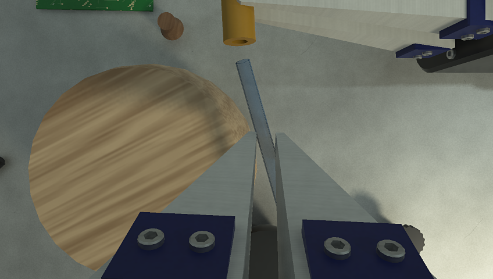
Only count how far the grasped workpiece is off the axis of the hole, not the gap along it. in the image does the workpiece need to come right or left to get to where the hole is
left

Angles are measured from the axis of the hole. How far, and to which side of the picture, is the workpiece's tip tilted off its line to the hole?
13° to the left

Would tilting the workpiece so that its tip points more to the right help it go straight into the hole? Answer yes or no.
yes
